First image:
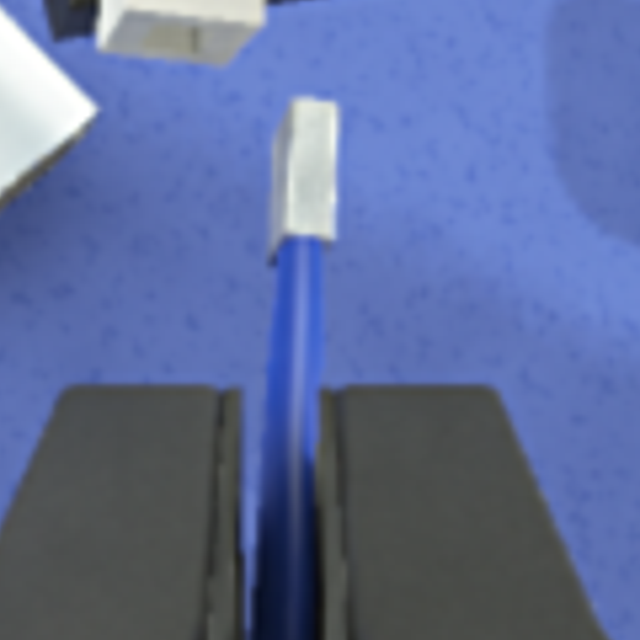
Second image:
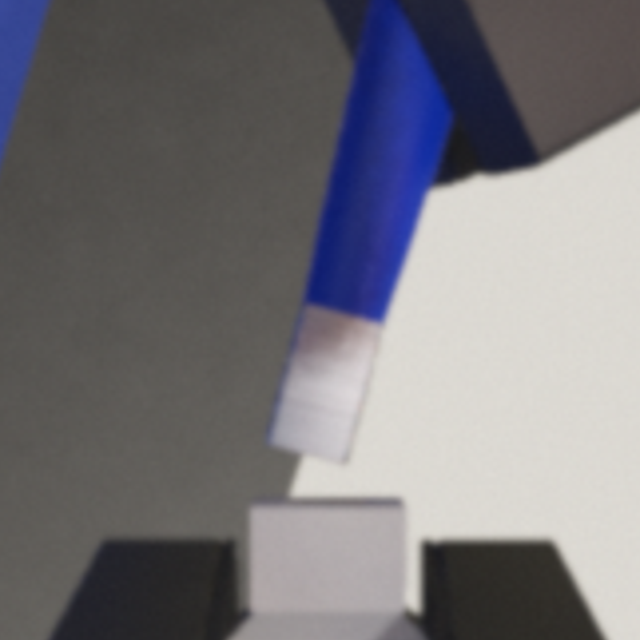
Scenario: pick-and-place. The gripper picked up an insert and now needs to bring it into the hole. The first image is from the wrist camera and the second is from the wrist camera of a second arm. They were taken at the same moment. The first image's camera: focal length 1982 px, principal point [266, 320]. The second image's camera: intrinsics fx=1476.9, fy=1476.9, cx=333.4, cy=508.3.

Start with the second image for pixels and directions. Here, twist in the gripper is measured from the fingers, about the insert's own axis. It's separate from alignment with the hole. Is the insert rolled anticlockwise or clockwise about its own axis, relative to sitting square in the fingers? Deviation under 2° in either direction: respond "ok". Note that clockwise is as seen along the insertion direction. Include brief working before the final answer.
Across its leading end, its midline runs from [264, 443] to [346, 465]
Square in the fingers, that would run from [265, 443] to [344, 465]
So it's rolled about 13° clockwise
Answer: Clockwise
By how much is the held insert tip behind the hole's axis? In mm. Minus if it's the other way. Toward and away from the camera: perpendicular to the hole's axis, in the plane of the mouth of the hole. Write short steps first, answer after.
The second image: leading end at [305, 454], hole at [328, 501]
The first image: leading end at [305, 119], hole at [177, 39]
Let g be the gap along the axis, d the offset away from the second image's camera, and s the offset to the right in the second image
s ≈ -1.6 mm
In the second image it looks 3.0 mm out along the axis: 1.0 g + 0.09 d = 3.0
In the first image it looks 8.3 mm across the axis (right is positive): -0.99 d + 0.16 s = 8.3
Solving: g = 3.8 mm, d = -8.6 mm
Answer: -8.6
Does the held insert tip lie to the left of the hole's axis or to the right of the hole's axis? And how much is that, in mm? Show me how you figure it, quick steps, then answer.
Leading end at [305, 454], hole at [328, 501]
Gap along the axis ≈ 3.8 mm
Pushed straight in, it lands at [305, 512]
Its miss has a component of 22.9 px to the left
Scale that way ≈ 14.74 px/mm
Offset = 22.9 / 14.74 = 1.6 mm
Answer: Left, 1.6 mm
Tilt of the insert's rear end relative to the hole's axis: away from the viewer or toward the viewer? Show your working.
If it were straight, the insert would be seen about 87° from end-on
It's seen about 90° from end-on
Its rear end leans 90 - 87 = 3° away from the viewer, so its leading end points toward the viewer
Answer: Away
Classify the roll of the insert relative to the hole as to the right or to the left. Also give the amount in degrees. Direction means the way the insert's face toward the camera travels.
Right, 2°
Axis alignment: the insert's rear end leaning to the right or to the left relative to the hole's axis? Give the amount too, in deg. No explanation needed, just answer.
Right, 15°
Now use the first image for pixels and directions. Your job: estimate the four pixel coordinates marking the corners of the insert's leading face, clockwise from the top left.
[291, 95], [340, 102], [319, 142], [272, 136]
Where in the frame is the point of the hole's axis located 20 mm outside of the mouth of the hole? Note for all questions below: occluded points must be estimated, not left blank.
[156, 363]
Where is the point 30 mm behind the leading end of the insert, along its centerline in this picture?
[283, 585]
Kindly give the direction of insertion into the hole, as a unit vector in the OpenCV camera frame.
[0.06, -0.99, 0.12]
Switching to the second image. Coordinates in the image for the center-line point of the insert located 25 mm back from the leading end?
[407, 78]
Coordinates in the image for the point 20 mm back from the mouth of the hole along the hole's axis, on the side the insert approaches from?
[328, 215]
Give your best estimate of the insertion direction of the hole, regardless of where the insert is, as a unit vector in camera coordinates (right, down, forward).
[0.00, 1.00, 0.09]
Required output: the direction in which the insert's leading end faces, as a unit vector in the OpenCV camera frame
[-0.26, 0.96, 0.03]
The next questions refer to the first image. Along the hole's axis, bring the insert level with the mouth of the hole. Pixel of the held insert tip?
[308, 60]
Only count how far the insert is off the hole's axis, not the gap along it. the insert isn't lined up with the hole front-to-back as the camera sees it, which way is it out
back, away from the camera
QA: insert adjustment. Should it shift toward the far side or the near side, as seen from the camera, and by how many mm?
Near side, 3.2 mm
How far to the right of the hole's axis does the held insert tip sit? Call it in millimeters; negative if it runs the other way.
+8.2
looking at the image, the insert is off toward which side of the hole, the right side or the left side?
the right side
